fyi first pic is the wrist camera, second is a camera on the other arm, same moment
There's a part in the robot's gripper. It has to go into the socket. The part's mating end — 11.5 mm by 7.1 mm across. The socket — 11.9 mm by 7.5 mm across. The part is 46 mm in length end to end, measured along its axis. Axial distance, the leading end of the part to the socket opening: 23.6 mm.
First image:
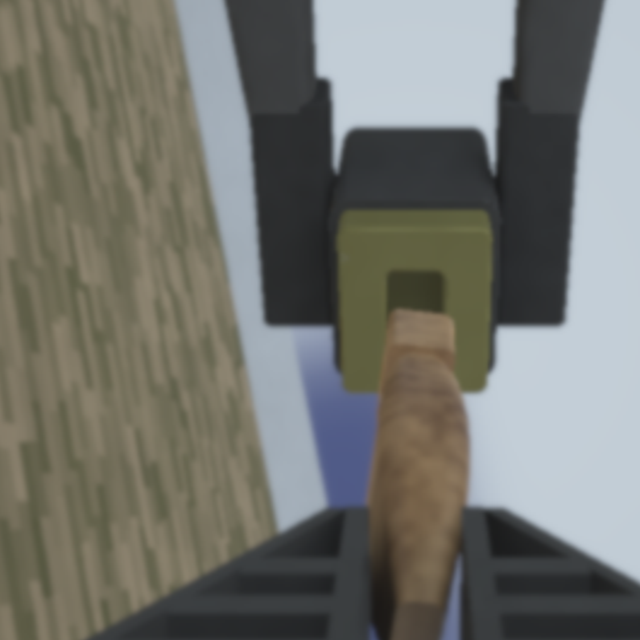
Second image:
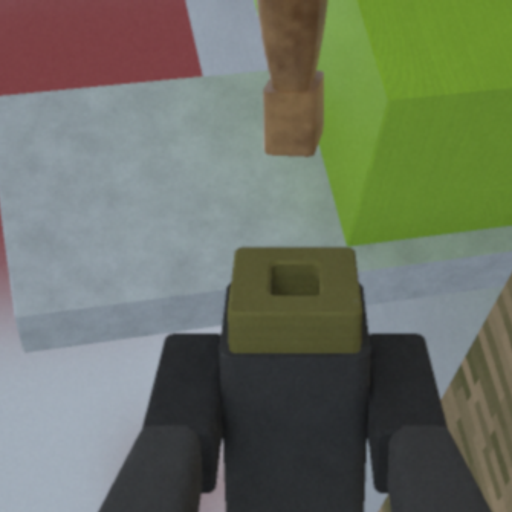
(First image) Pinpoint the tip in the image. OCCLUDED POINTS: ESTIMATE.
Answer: [415, 356]

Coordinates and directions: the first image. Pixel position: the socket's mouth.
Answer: [414, 314]

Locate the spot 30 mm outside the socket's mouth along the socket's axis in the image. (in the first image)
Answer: [414, 434]

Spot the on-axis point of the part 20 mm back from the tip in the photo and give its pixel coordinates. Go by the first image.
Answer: [415, 453]

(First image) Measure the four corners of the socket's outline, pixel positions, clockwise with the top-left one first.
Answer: [385, 273], [443, 273], [442, 354], [386, 354]

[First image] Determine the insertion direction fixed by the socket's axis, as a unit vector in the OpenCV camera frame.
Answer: [0.00, -0.44, 0.90]

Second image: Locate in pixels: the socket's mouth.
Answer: [294, 277]

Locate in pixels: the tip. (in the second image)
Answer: [294, 143]

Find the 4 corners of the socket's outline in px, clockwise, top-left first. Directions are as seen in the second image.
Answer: [271, 261], [318, 261], [319, 294], [270, 294]

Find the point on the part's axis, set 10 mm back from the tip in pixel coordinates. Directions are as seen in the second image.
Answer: [294, 71]

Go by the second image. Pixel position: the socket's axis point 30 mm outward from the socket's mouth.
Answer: [294, 84]

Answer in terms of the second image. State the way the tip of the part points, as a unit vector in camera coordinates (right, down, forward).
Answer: [0.00, 0.86, 0.51]

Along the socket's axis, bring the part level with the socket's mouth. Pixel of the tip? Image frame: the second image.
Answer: [294, 295]

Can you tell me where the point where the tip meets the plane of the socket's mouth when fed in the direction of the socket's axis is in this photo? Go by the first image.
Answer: [415, 270]

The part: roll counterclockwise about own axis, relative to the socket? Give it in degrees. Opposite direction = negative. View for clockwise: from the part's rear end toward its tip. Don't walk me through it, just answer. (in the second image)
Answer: -8

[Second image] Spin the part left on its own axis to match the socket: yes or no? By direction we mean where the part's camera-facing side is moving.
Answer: no

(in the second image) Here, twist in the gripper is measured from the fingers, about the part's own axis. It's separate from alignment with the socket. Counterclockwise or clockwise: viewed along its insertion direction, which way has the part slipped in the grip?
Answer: It has slipped clockwise in the grip.

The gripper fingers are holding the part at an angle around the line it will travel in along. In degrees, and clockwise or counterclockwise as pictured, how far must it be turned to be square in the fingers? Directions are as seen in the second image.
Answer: 8 degrees, counterclockwise

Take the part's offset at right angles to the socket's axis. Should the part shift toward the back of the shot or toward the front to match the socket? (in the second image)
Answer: Toward the back

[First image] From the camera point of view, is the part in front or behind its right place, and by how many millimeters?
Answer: In front, 6.3 mm

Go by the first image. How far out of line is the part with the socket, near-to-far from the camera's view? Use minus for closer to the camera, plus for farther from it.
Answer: -6.3 mm
